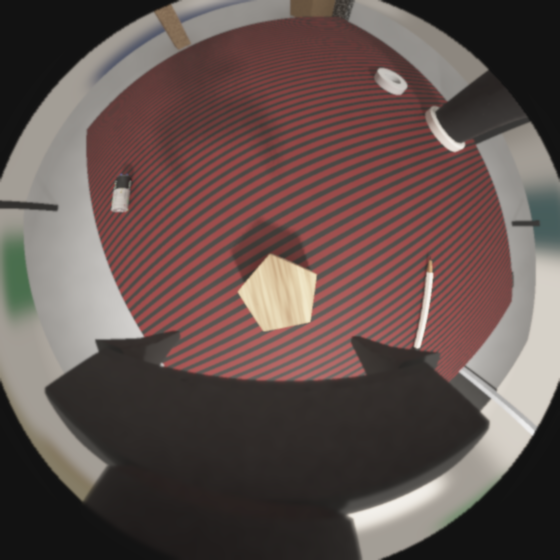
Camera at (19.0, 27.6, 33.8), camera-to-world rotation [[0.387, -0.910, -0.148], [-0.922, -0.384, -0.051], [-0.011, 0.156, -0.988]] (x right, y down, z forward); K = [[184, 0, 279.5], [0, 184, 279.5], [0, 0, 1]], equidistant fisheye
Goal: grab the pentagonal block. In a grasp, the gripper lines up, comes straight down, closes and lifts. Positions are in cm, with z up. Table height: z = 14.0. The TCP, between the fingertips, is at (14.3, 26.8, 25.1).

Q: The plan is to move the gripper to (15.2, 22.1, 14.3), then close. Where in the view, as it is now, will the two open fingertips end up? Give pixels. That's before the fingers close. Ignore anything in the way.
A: (270, 302) and (354, 302)

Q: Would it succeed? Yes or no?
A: No

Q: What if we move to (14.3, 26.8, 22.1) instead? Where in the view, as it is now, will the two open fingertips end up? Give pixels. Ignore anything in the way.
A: (200, 317) and (336, 319)

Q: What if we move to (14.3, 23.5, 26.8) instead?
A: (222, 376) and (405, 366)

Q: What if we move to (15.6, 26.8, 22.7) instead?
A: (201, 303) and (347, 305)

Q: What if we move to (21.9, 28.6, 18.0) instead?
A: (229, 216) and (339, 218)

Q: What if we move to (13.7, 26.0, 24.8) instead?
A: (192, 344) and (355, 348)

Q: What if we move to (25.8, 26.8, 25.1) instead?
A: (253, 140) and (415, 163)

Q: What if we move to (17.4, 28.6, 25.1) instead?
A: (165, 273) and (348, 275)

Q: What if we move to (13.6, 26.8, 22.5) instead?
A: (196, 326) and (333, 330)
